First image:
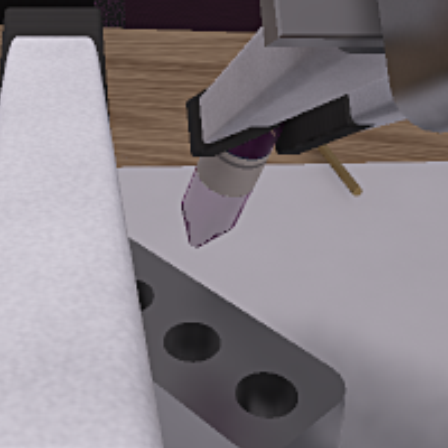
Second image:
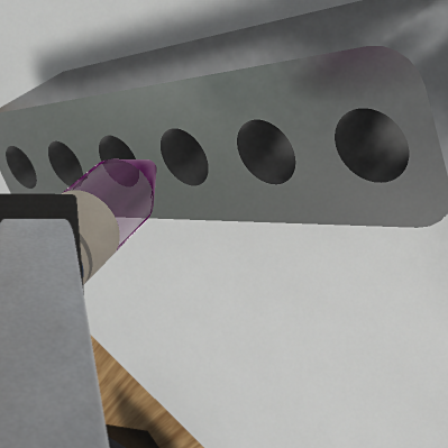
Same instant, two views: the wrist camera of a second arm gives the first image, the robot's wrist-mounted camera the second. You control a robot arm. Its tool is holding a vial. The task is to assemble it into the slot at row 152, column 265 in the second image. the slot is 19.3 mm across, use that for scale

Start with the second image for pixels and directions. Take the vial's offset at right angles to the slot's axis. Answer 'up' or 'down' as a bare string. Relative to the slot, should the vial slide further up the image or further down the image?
down

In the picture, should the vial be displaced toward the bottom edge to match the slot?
Yes

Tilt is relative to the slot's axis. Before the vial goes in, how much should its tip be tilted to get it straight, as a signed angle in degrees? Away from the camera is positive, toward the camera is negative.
-21°

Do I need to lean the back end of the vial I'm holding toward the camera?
No.

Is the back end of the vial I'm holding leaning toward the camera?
Yes.

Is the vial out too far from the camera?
Yes
